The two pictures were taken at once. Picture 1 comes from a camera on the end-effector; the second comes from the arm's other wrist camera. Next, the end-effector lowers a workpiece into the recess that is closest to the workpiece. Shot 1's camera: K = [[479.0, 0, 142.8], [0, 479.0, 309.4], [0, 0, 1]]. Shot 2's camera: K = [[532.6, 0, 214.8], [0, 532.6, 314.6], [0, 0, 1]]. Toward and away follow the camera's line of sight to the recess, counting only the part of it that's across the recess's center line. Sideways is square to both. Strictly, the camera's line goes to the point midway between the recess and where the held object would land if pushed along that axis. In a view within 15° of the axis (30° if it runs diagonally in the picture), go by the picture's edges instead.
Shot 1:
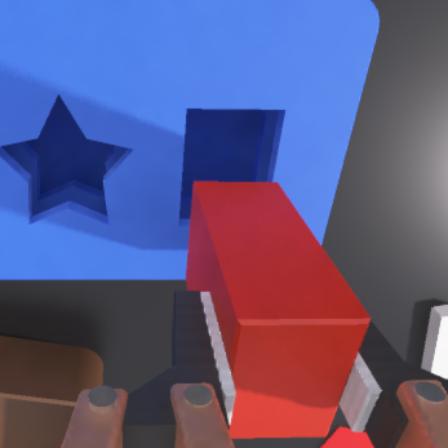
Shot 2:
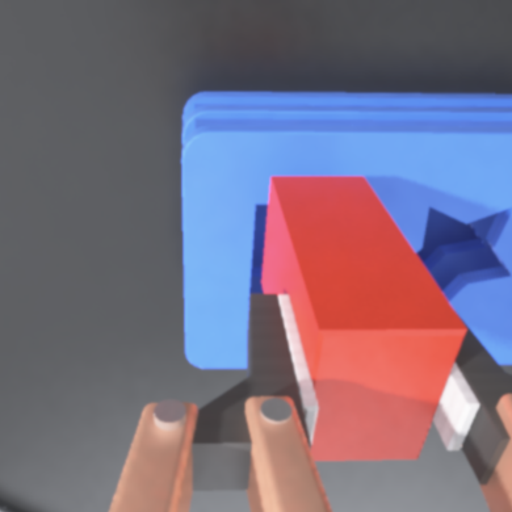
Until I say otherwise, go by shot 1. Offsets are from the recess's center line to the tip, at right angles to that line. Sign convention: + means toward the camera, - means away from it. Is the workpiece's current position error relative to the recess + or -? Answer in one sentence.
The error is -.

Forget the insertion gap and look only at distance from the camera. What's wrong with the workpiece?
Too far from the camera.

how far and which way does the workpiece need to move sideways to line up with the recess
6.7 mm right

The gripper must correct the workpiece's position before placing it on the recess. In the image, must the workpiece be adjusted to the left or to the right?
To the right

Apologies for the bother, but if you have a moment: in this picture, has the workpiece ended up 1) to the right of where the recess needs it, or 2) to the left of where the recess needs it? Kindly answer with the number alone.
2
